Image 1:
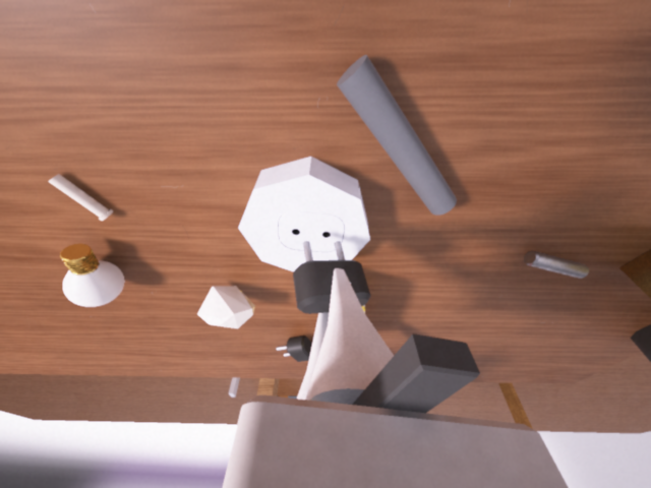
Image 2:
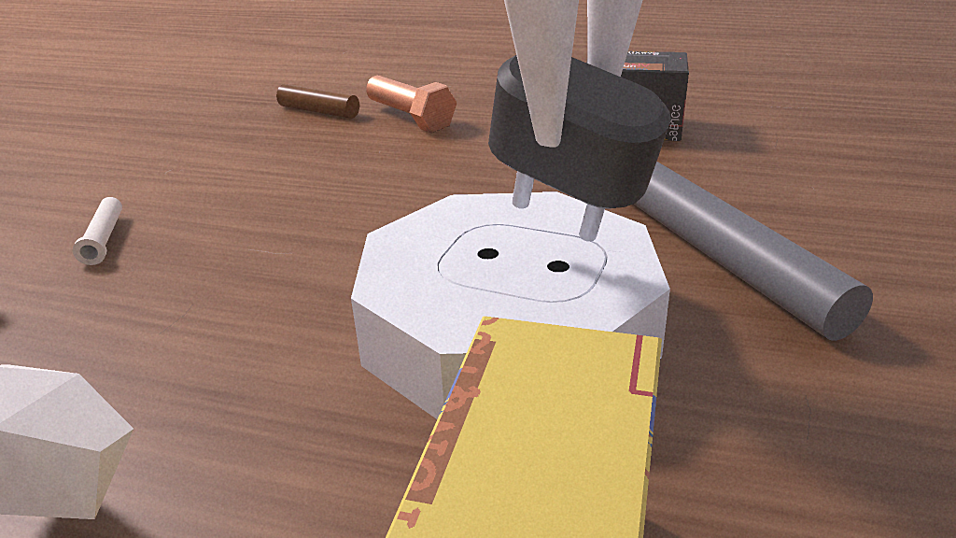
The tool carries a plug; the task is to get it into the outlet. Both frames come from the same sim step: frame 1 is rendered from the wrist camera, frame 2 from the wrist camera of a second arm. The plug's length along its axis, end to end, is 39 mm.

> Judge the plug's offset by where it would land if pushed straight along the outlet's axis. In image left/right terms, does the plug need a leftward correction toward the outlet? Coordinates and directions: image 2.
Yes
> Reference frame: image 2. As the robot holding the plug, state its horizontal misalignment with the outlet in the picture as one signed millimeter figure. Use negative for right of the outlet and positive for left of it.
-7.7 mm
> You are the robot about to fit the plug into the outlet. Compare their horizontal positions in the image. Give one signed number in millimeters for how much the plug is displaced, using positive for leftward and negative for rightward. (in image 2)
-7.7 mm
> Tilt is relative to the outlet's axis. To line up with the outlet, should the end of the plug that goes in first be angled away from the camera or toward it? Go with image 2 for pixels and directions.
toward
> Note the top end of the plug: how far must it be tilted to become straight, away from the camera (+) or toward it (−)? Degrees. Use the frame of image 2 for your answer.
15°
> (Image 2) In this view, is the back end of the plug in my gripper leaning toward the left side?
No
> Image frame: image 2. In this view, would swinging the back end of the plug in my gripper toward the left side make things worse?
No
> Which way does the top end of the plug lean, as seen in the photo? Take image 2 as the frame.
Right
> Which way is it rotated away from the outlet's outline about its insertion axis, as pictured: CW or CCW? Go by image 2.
CW
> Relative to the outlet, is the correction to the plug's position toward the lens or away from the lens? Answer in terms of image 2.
Toward the lens
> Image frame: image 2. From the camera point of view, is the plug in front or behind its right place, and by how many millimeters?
Behind, 1.2 mm
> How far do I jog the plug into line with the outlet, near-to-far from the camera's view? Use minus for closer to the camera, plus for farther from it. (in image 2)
-1.2 mm
